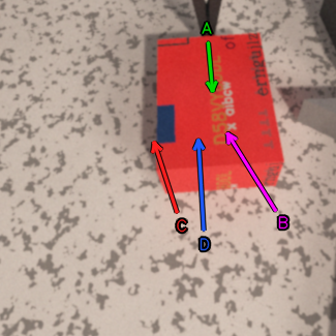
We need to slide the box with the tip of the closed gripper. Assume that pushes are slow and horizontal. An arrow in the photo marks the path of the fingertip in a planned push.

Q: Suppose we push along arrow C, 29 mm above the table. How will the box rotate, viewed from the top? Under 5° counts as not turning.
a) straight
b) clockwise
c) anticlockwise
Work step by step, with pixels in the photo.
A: The push goes from (176, 211) to (154, 142).
In the photo, it goes mostly up.
The center of mass is at (214, 110). Projected to the push's height, it's at (214, 102).
The push's line passes left of the center of mass.
Pushing up, left of the center of mass, turns it clockwise.
Answer: b
